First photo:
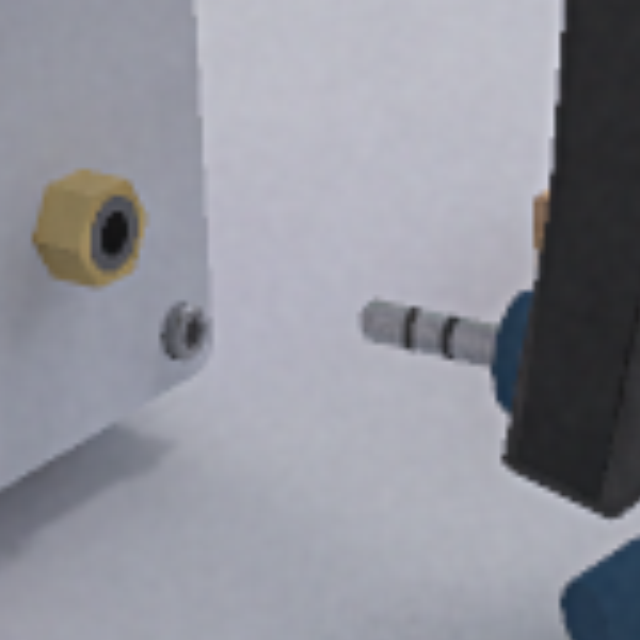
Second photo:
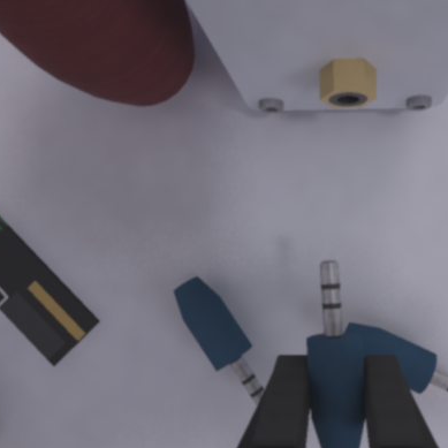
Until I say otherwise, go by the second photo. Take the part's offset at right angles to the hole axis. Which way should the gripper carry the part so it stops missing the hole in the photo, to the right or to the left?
It should carry it to the right.
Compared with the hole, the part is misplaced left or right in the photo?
Left
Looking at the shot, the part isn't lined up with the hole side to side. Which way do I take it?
Right
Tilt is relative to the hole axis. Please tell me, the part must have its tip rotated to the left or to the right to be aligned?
To the right.
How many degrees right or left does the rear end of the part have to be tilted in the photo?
3.1° left.
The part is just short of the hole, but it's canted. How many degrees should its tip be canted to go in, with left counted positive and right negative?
-3.1°
